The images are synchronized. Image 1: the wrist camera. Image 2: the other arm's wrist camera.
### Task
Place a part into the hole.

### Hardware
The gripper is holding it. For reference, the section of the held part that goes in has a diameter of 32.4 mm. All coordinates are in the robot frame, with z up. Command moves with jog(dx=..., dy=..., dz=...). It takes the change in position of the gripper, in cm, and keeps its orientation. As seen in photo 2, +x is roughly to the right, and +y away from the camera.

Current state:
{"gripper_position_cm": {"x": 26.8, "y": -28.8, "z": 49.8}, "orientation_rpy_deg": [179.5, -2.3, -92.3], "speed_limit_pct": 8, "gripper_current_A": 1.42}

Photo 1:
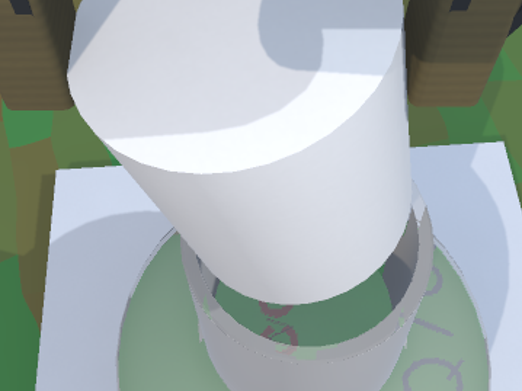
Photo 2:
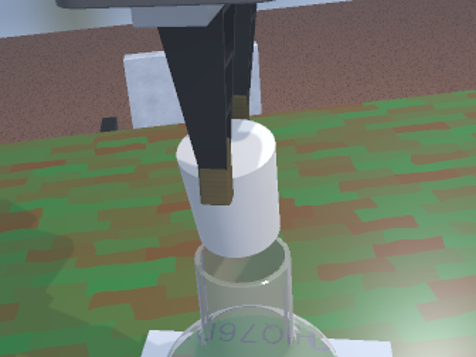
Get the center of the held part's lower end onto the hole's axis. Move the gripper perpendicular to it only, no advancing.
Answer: jog(dx=0.0, dy=0.2, dz=0.0)
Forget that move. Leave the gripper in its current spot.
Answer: jog(dx=0.0, dy=0.0, dz=0.0)
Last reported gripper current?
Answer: 1.42 A
